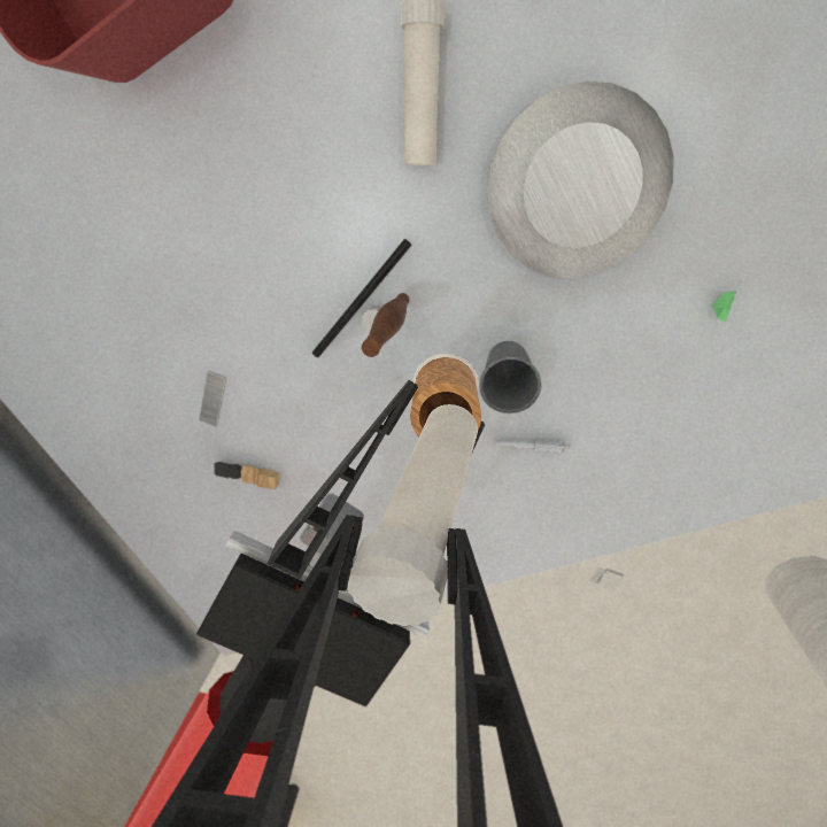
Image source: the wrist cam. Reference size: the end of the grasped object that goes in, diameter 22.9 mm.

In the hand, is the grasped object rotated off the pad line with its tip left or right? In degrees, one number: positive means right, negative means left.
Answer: 10
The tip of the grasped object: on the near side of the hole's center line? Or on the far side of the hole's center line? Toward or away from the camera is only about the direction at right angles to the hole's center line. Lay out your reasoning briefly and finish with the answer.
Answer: Tip at [452, 425], hole at [445, 416]
Gap along the axis ≈ 13.3 mm
Pushed straight in, it lands at [452, 414]
Its miss has a component of 2.3 px to the near side
Scale that way ≈ 1.96 px/mm
Offset = 2.3 / 1.96 = 1.2 mm
Answer: near side
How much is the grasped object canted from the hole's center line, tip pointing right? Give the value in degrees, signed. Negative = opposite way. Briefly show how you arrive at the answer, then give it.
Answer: Tip at [452, 425]
50 mm back along its center line: [426, 497]
If it were straight, that would be at [454, 483]
The difference has a component of 28.7 px left
At about 2.81 px/mm, that's 28.7 / 2.81 = 10.2 mm
Its tail end leans asin(10.2 / 50) = 12° that way, so its tip points right
Answer: 12
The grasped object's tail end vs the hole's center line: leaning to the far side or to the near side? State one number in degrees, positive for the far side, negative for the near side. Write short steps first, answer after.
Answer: Tip at [452, 425]
50 mm back along its center line: [426, 497]
If it were straight, that would be at [454, 483]
The difference has a component of 15.9 px to the far side
At about 2.43 px/mm, that's 15.9 / 2.43 = 6.5 mm
Its tail end leans asin(6.5 / 50) = 7° that way, so its tip points to the near side
Answer: 7
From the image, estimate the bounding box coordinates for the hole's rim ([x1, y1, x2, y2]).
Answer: [419, 391, 472, 440]
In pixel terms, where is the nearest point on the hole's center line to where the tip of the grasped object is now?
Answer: [445, 428]
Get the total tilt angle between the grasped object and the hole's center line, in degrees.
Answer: 14 deg
